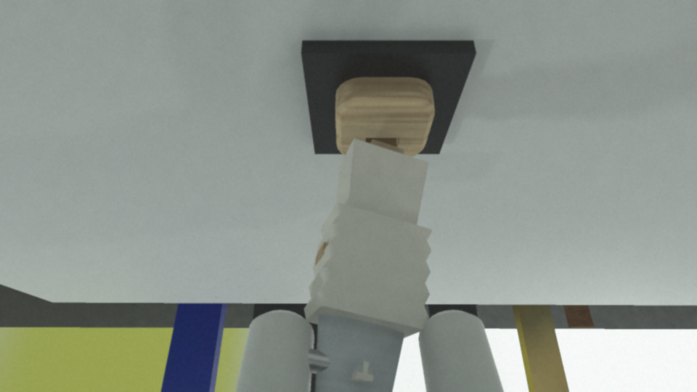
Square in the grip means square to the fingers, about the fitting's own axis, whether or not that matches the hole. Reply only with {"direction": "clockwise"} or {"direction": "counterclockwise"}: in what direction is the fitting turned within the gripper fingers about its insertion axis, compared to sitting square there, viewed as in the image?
{"direction": "clockwise"}
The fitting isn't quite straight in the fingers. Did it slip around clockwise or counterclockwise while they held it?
It slipped around clockwise, 17 degrees.
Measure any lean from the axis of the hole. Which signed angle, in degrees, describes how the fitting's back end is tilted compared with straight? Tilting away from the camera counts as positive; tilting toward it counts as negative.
-5°
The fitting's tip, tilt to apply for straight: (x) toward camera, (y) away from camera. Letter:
x
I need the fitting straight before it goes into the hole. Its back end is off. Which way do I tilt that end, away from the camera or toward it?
Away from the camera.
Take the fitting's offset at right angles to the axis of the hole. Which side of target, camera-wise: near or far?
Near.
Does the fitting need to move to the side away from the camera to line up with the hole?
Yes
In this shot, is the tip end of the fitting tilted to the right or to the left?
It's tilted to the right.
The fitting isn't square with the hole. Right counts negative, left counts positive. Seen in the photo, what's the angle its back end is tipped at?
8°
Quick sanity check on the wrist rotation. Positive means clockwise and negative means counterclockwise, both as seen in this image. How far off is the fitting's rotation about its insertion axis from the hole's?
17°
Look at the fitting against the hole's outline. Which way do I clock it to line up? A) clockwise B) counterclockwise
B
